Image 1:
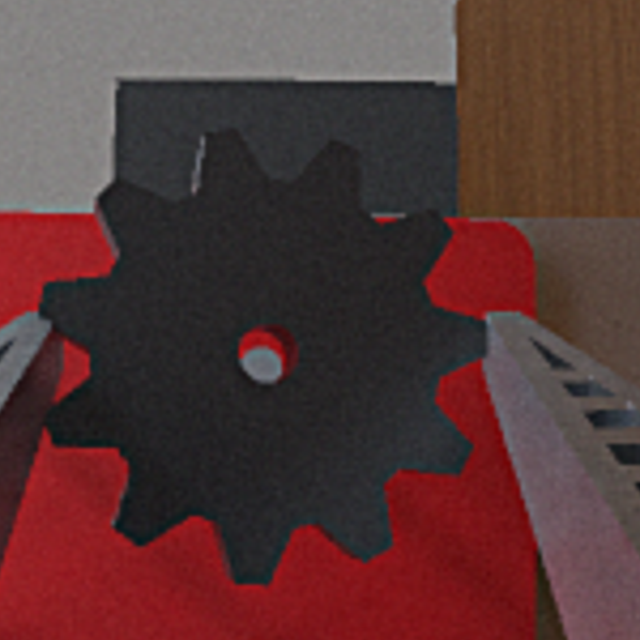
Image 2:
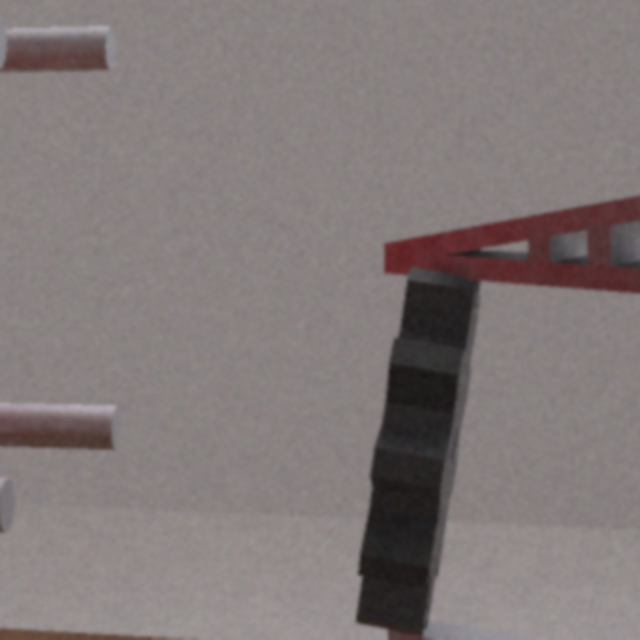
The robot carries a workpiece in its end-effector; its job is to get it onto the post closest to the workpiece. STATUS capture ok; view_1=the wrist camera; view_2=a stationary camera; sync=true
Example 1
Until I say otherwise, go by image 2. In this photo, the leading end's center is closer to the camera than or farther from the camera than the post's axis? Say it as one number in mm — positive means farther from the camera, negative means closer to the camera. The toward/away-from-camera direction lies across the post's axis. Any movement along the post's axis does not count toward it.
-1.2
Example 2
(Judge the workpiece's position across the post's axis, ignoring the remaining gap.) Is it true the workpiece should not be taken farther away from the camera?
No
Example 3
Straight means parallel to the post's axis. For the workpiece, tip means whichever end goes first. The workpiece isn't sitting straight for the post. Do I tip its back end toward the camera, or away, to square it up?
Toward
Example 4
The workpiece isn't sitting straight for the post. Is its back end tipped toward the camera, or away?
Away
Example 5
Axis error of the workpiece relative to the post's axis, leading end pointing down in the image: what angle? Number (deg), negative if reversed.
-8
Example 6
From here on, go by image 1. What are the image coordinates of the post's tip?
[260, 368]
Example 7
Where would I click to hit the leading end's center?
[257, 359]
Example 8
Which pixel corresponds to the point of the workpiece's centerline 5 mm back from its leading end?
[263, 355]
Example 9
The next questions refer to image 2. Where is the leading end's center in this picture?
[389, 437]
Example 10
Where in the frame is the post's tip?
[116, 428]
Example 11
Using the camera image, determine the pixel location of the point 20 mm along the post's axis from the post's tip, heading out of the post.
[256, 432]
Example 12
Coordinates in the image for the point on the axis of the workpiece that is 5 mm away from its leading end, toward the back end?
[425, 444]
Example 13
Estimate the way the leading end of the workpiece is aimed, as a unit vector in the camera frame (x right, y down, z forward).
[-0.96, -0.15, 0.24]
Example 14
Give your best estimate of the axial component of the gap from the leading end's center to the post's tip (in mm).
38.5 mm
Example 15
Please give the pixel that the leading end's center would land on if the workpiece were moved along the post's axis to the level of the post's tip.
[114, 429]
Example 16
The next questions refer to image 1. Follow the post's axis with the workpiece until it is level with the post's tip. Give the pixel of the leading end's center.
[260, 376]
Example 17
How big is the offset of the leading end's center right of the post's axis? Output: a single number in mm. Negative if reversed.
0.0
